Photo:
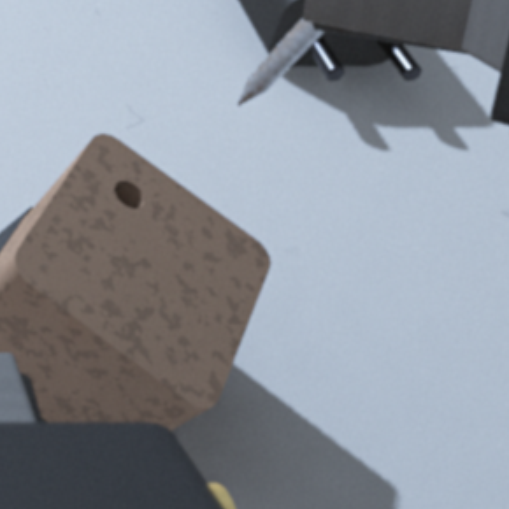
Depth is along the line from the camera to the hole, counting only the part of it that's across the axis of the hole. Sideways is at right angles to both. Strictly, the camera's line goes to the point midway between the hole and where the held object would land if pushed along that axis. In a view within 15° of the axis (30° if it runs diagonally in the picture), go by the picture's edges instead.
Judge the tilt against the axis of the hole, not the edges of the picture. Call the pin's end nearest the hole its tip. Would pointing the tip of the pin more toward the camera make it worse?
No
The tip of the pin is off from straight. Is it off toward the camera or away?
away
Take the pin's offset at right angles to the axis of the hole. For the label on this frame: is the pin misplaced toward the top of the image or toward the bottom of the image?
Bottom
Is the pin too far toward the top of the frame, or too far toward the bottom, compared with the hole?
Too far toward the bottom
